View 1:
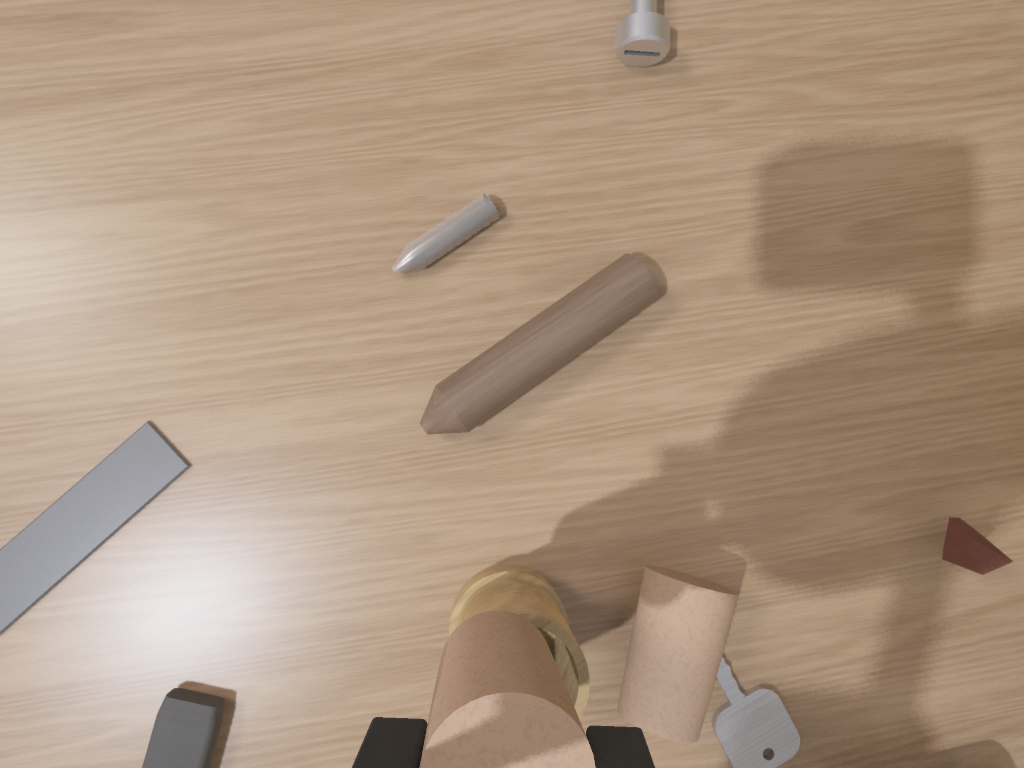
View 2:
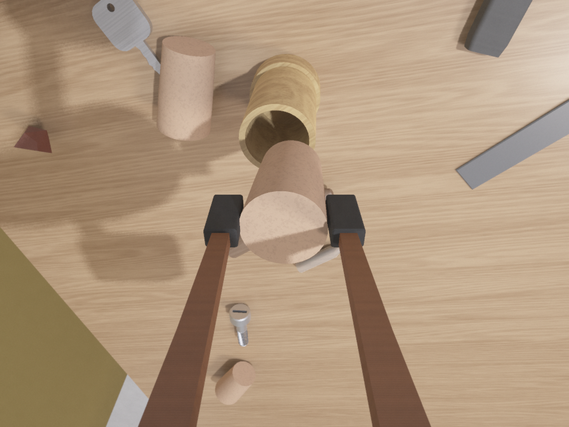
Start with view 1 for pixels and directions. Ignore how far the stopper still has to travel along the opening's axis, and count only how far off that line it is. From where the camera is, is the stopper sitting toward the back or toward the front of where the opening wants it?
front
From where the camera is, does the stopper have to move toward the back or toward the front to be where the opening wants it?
back
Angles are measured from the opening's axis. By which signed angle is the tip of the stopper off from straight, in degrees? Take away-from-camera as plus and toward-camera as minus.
-6°
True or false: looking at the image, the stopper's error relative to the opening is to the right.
False
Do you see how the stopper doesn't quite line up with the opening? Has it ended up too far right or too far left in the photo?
It's ended up too far left.
